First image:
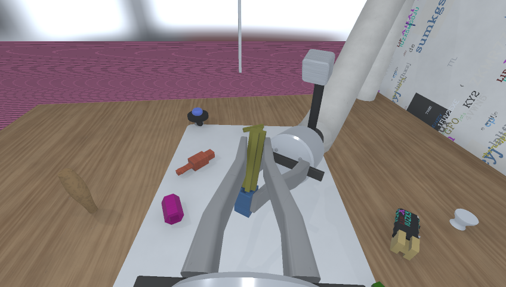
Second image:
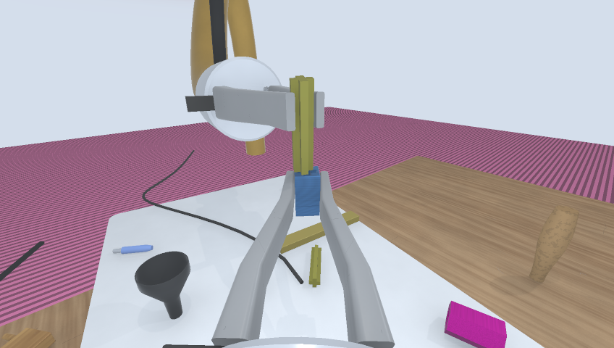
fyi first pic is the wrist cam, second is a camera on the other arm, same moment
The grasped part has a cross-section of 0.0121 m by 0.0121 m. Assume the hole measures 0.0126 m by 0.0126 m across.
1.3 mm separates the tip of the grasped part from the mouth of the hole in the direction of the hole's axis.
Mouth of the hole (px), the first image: [246, 187]
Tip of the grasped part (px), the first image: [249, 187]
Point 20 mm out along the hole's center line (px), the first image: [247, 171]
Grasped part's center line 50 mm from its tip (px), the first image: [257, 137]
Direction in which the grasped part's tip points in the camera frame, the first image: [-0.13, 0.88, 0.45]
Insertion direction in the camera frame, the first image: [-0.06, 0.82, 0.57]
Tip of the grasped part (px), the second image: [303, 169]
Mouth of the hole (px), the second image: [306, 171]
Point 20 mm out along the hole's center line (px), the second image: [306, 141]
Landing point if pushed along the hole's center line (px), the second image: [303, 171]
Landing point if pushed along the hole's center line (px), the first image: [249, 188]

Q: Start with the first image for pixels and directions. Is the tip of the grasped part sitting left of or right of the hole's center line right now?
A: Right

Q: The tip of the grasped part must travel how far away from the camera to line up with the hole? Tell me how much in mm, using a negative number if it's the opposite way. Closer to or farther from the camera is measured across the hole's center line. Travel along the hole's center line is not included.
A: 1.0

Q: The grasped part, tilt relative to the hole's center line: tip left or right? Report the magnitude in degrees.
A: Left, 4°

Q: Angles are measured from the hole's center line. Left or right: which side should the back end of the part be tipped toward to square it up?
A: Left

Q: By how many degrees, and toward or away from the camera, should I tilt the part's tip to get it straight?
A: 8 degrees, away from the camera.

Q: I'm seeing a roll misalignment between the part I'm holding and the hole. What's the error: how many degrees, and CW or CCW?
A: 9° CCW

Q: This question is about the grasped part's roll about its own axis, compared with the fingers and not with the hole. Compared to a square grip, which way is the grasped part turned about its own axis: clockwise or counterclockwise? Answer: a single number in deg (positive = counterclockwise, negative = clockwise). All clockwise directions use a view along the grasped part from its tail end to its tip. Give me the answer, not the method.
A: -16

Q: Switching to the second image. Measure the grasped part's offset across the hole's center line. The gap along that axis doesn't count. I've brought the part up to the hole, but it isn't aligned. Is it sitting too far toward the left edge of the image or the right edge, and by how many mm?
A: The left edge, 2.4 mm
